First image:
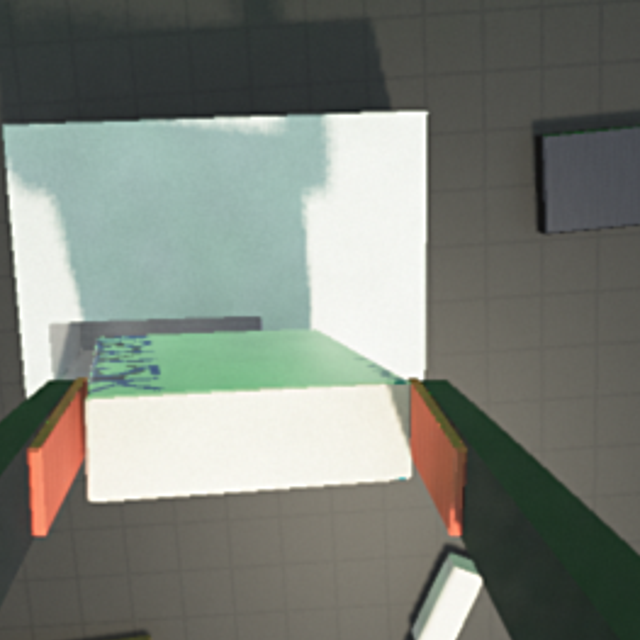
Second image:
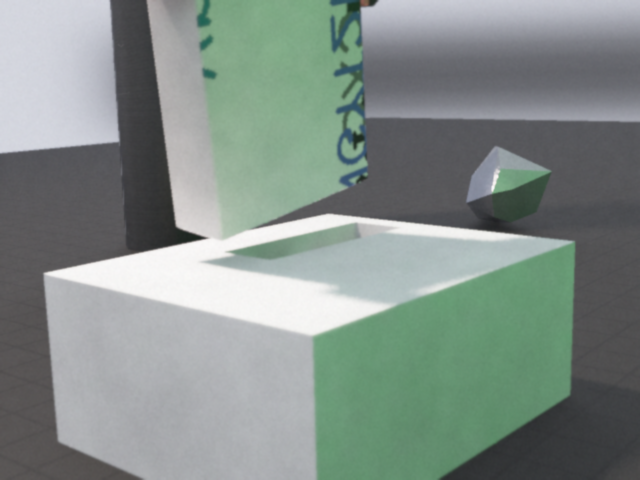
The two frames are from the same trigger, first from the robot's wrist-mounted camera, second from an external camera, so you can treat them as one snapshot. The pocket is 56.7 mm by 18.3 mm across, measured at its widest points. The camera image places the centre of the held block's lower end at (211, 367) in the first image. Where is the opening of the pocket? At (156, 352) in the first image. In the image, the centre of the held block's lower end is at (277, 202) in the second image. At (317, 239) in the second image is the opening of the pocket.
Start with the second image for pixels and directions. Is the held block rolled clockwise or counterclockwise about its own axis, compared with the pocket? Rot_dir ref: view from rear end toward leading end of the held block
clockwise
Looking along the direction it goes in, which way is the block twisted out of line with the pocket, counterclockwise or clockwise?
It's twisted 2° clockwise out of line.
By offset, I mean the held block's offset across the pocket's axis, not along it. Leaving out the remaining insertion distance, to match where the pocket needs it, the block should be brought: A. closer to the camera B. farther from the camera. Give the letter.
B
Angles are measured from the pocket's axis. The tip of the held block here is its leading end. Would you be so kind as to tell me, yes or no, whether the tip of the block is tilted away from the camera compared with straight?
Yes
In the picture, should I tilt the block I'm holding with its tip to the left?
Yes
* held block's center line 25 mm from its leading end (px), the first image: (225, 390)
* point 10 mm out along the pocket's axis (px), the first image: (152, 364)
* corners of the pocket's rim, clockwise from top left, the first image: (47, 322), (262, 315), (264, 382), (53, 388)
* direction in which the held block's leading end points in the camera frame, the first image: [-0.17, -0.06, 0.98]
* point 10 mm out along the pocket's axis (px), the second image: (316, 203)
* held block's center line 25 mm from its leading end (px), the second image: (270, 110)
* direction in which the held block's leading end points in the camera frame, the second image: [0.06, 0.92, 0.39]
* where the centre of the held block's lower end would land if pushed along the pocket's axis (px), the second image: (279, 247)
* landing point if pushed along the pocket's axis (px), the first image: (213, 353)
